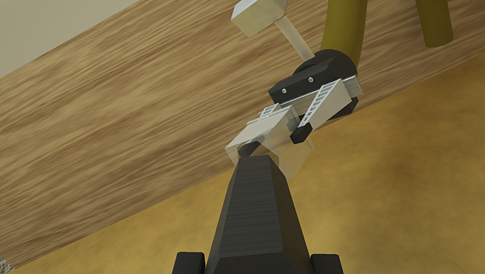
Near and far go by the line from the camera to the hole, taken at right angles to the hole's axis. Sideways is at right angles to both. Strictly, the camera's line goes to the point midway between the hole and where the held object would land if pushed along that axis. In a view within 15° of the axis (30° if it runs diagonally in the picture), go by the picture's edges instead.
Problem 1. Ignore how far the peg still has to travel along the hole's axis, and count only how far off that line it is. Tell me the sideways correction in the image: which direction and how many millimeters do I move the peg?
Left, 7.1 mm
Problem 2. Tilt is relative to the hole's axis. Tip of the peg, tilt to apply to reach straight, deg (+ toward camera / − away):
32°
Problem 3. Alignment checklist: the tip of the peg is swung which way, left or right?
left
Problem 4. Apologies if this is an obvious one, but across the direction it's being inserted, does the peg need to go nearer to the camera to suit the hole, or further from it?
further
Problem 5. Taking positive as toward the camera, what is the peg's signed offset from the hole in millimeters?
+12.2 mm
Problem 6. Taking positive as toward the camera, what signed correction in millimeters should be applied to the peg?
-12.2 mm
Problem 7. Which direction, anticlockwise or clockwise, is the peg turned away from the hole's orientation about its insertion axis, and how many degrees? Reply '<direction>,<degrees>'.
clockwise,20
